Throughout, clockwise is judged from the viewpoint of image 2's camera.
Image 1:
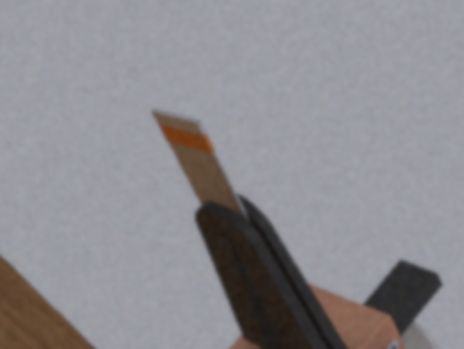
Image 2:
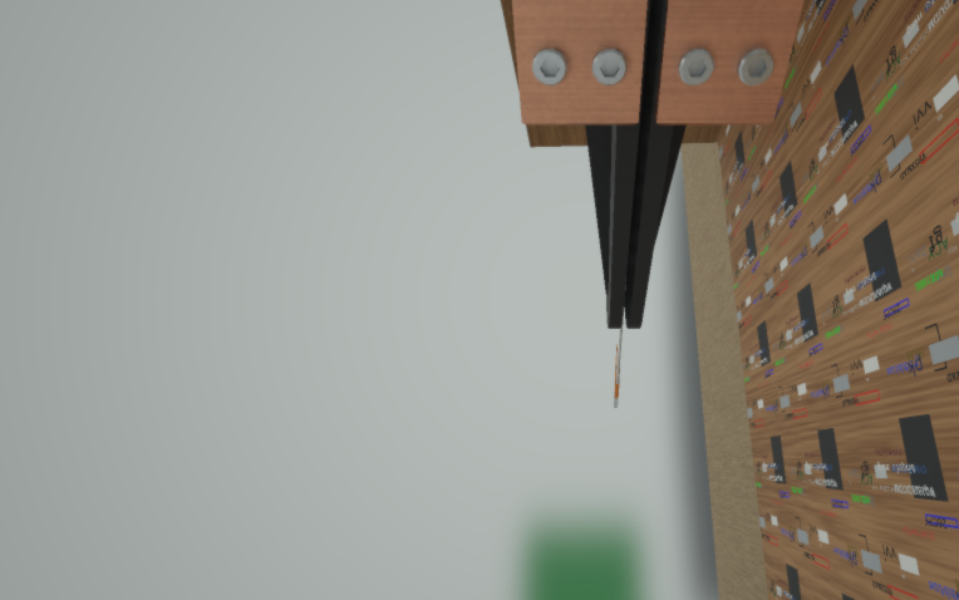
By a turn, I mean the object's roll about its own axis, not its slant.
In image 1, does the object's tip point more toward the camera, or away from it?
Toward
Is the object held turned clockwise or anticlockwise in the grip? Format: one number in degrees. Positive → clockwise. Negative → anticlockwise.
+4
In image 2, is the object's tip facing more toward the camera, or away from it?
Away
